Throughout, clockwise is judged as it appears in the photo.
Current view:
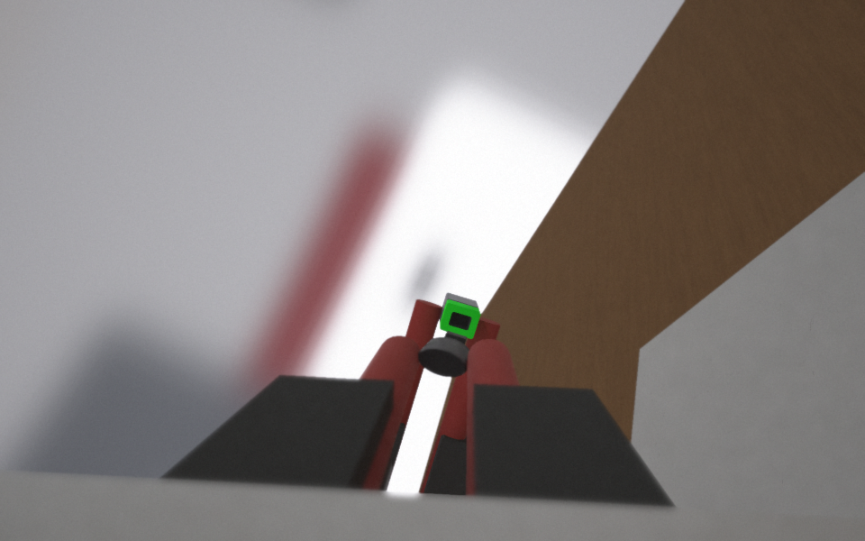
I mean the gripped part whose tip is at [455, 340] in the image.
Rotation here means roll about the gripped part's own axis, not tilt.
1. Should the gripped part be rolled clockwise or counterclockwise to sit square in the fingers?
counterclockwise
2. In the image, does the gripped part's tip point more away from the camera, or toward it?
away
